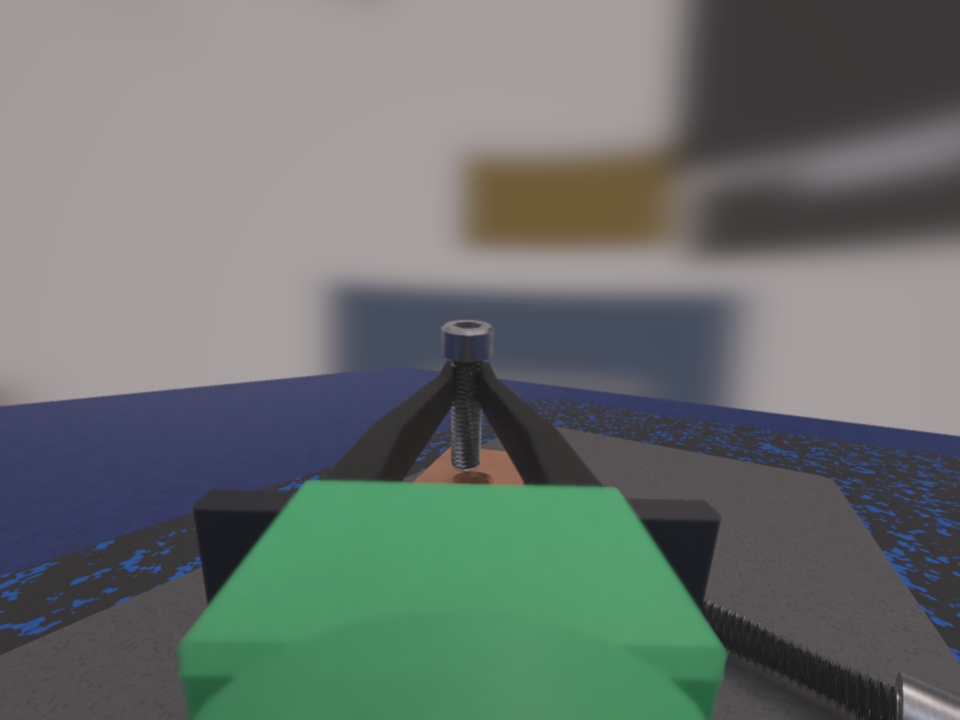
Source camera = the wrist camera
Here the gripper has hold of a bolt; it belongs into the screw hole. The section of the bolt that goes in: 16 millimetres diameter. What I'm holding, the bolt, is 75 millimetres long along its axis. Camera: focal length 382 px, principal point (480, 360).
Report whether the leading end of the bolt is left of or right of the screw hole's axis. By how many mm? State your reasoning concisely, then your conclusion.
Tip at (465, 463), screw hole at (473, 479)
Gap along the axis ≈ 5.4 mm
Pushed straight in, it lands at (465, 473)
Its miss has a component of 8.4 px left
Scale that way ≈ 1.91 px/mm
Offset = 8.4 / 1.91 = 4.4 mm
Answer: left, 4.4 mm
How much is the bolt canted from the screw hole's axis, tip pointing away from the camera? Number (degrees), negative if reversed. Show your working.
If it were straight, the bolt would be seen about 70° from end-on
It's seen about 56° from end-on
Its top leans 70 - 56 = 14° closer to the camera, so its tip points farther from the camera
Answer: 14
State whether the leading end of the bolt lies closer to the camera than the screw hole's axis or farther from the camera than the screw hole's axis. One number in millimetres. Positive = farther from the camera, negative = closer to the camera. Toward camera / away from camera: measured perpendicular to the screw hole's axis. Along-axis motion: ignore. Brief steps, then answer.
Tip at (465, 463), screw hole at (473, 479)
Gap along the axis ≈ 5.4 mm
Pushed straight in, it lands at (465, 473)
Its miss has a component of 6.0 px farther from the camera
Scale that way ≈ 0.75 px/mm
Offset = 6.0 / 0.75 = 8.0 mm
Answer: 8.0
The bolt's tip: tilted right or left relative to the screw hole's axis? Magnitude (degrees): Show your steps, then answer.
Tip at (465, 463)
50 mm back along its center line: (467, 375)
If it were straight, that would be at (468, 370)
The difference has a component of 1.3 px left
At about 1.98 px/mm, that's 1.3 / 1.98 = 0.7 mm
Its top leans asin(0.7 / 50) = 1° that way, so its tip points right
Answer: right, 1°
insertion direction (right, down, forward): [-0.04, 1.00, 0.09]
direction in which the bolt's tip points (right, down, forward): [-0.03, 0.95, 0.32]
